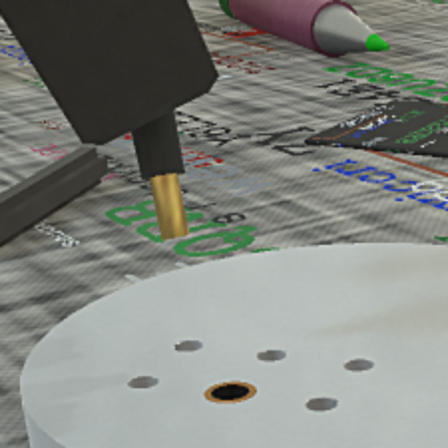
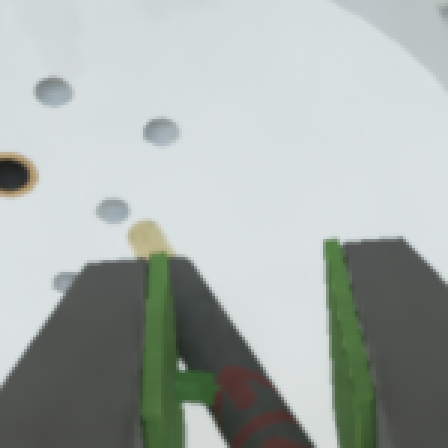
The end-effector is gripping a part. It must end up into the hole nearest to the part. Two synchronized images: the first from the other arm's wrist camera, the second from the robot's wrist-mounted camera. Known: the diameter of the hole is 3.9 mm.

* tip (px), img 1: [175, 237]
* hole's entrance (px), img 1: [188, 345]
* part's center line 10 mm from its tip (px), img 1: [159, 157]
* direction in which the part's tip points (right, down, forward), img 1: [0.18, 0.96, 0.21]
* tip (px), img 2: [143, 234]
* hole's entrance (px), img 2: [161, 133]
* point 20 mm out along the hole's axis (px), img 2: [165, 263]
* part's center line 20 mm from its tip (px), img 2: [217, 357]
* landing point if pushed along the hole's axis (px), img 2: [141, 134]
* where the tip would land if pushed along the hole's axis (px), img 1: [189, 351]
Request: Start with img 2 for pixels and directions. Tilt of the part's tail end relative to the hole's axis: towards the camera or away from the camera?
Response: towards
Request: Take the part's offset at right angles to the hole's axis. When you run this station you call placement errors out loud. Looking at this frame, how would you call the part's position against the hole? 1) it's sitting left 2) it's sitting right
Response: 1
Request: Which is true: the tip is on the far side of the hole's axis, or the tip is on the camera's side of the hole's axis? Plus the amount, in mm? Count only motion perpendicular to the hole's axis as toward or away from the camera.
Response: 0.1 mm to the far side
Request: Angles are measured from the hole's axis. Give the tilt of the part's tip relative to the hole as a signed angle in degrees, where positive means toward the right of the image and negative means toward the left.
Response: -18.6°
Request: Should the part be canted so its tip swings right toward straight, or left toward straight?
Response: Right
